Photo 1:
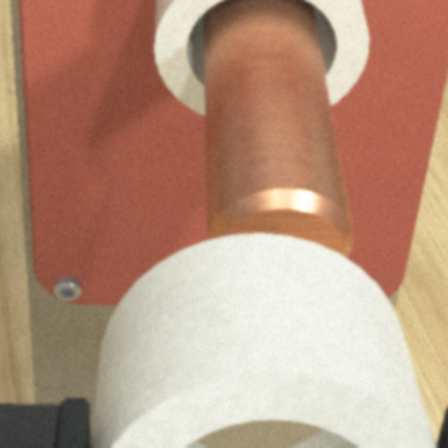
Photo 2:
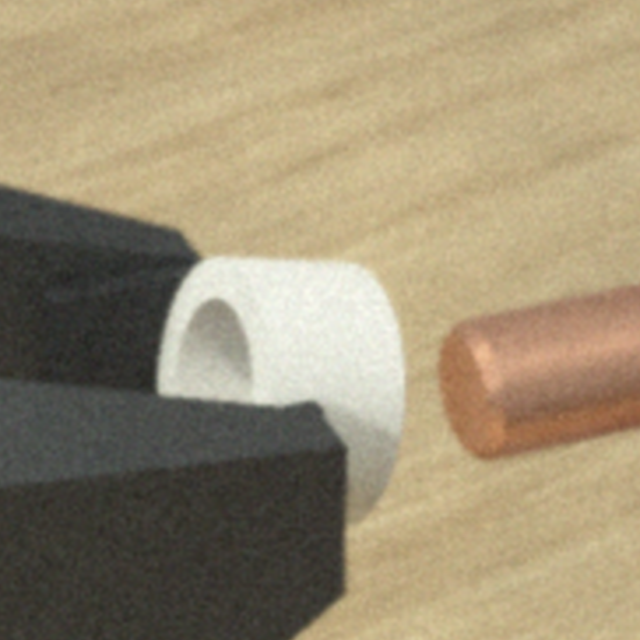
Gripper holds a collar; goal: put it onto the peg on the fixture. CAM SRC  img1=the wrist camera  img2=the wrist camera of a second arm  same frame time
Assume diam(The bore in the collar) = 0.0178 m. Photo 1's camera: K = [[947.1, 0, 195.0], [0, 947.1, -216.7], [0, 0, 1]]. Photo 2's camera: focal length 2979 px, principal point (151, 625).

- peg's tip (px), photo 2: (463, 394)
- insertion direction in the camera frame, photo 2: [0.94, -0.22, 0.26]
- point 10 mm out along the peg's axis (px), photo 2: (365, 415)
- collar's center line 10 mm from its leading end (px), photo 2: (248, 394)
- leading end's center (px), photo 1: (252, 364)
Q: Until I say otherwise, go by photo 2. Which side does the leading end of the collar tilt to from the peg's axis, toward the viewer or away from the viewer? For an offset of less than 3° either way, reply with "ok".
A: away
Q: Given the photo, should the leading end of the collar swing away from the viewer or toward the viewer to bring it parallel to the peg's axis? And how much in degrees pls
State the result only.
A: toward, 9°
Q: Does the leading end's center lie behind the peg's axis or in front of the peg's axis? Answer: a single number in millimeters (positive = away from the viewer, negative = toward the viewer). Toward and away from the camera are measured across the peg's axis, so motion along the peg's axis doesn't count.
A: +2.6
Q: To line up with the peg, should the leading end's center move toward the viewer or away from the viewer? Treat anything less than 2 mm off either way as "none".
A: toward
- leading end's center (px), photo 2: (343, 397)
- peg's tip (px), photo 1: (281, 250)
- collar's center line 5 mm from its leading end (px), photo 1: (257, 417)
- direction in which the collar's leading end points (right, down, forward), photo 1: [-0.02, -0.21, 0.98]
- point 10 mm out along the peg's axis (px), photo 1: (292, 358)
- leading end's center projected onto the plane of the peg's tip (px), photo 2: (448, 374)
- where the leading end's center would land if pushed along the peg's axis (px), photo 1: (245, 248)
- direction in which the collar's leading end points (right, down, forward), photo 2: [0.92, -0.01, 0.40]
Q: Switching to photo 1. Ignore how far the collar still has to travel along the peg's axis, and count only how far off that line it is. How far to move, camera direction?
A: 0.7 mm away from the camera.
